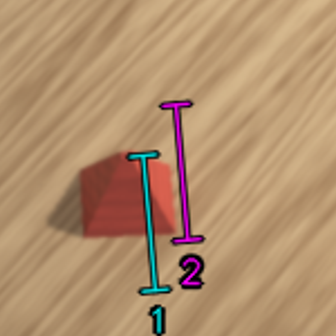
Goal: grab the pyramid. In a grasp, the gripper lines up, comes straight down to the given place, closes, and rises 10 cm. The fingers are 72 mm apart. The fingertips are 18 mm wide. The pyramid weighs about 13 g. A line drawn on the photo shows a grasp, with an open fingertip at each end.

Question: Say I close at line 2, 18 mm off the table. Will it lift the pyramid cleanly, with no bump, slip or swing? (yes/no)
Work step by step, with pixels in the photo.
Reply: Open fingertips: (175, 104) and (187, 240)
Way in: clear.
Between the pads: nothing. They close 5 mm to the side of it.
Answer: no
